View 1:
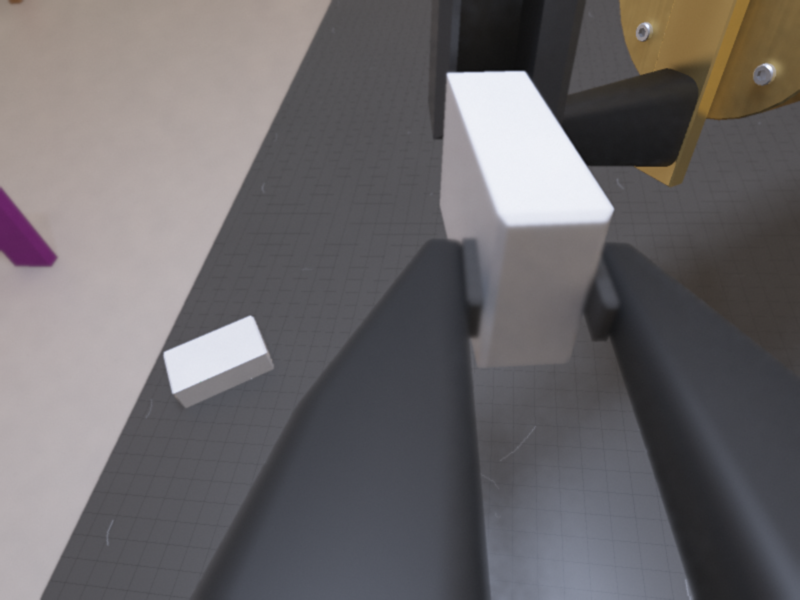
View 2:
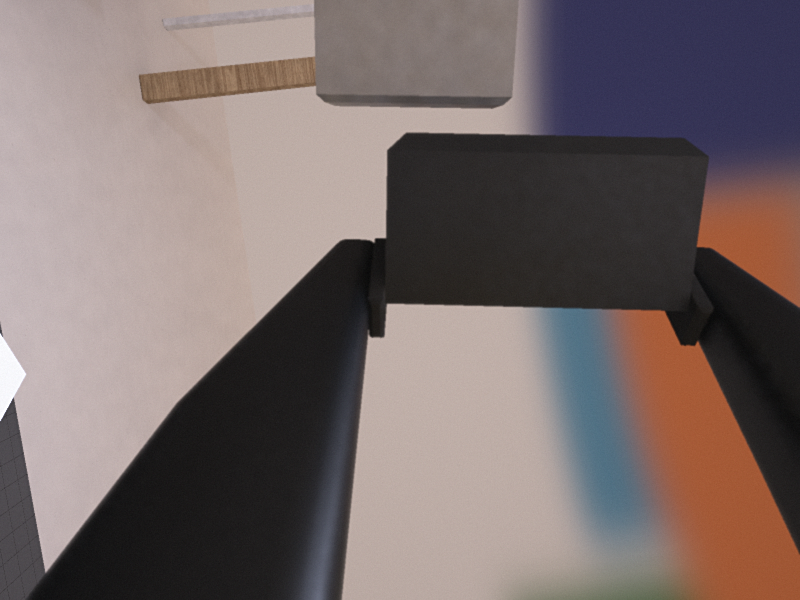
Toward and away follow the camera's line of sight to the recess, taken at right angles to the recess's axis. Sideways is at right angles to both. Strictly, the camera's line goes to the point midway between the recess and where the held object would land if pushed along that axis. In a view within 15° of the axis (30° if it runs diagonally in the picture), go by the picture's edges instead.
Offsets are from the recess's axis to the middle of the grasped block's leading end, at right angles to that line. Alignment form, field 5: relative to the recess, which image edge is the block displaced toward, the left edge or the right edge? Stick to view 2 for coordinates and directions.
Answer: Left edge

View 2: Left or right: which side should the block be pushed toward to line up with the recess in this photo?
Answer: right

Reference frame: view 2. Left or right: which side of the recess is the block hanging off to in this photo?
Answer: left

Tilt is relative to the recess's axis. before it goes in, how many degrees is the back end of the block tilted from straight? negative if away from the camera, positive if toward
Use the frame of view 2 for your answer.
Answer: +3°

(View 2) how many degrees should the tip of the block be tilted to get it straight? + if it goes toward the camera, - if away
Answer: +3°

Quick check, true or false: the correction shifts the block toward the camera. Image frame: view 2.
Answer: True
